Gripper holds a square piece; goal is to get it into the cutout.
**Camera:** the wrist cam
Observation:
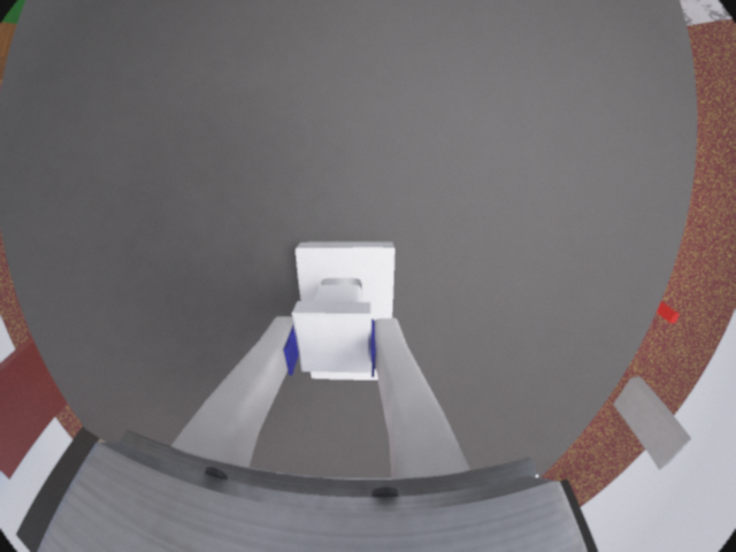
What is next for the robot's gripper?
It's lined up and straight, so push it straight in.
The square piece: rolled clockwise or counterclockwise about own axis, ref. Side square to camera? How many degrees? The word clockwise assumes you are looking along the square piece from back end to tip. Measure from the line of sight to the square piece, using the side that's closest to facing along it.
counterclockwise, 11°
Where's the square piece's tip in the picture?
(340, 304)
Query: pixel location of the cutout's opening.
(341, 296)
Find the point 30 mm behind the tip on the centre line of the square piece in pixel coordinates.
(334, 338)
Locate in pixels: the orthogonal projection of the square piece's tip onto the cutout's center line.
(340, 304)
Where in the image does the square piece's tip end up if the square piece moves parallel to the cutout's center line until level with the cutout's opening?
(342, 296)
